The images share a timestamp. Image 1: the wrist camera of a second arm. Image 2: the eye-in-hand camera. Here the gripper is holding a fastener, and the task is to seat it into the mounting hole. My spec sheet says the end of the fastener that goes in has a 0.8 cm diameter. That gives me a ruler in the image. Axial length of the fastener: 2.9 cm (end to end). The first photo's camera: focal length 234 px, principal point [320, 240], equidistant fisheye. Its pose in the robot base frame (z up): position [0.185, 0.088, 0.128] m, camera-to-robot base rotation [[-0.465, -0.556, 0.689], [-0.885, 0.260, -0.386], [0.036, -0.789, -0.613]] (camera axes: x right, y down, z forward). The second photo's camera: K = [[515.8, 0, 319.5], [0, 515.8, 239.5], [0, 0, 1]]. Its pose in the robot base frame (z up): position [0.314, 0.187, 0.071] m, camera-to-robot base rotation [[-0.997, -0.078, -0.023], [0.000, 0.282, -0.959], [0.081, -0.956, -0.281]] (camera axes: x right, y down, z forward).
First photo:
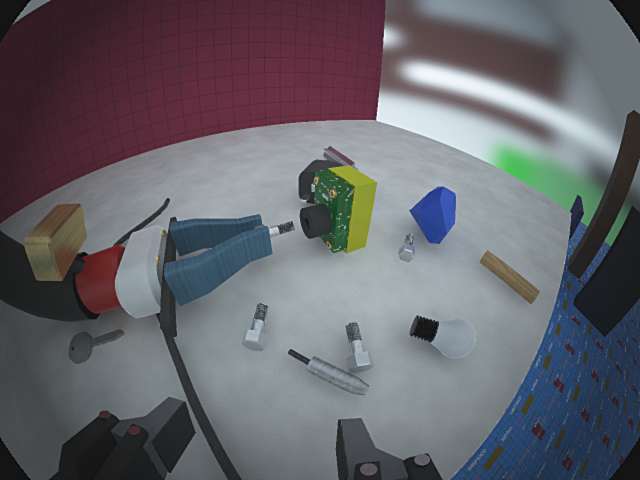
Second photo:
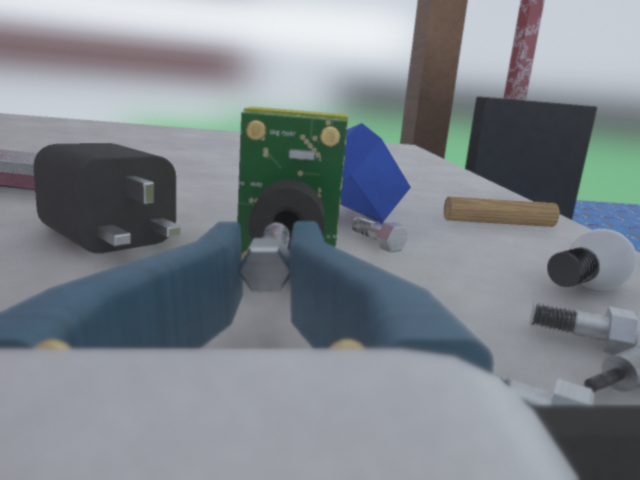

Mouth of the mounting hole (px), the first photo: [306, 223]
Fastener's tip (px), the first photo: [293, 225]
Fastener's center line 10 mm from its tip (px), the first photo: [281, 229]
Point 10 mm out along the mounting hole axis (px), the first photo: [294, 226]
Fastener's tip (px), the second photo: [276, 234]
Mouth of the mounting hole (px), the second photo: [286, 225]
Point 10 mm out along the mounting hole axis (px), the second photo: [284, 234]
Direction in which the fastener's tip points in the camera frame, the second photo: [0.03, -0.33, 0.94]
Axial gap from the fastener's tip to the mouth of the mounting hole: 9.8 mm
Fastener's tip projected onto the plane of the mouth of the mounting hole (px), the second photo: [279, 226]
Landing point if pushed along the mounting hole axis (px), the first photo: [304, 222]
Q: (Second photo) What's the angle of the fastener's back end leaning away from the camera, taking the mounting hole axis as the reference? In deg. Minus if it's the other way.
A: 3
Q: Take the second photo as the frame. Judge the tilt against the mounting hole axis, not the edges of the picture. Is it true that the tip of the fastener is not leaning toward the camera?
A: No
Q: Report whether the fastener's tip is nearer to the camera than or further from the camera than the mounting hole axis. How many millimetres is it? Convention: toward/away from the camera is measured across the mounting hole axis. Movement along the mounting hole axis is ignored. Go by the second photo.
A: 1.0 mm further
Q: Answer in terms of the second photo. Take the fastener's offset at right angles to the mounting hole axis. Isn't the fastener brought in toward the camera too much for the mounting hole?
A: No
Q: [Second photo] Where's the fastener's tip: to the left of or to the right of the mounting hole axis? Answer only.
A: Left
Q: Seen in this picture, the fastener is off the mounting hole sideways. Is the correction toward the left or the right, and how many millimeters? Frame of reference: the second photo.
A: Toward the right, 2.2 mm
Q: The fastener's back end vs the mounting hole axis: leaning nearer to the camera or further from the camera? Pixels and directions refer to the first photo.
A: Further
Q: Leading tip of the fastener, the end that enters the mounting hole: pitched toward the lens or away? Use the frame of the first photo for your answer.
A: Toward the lens
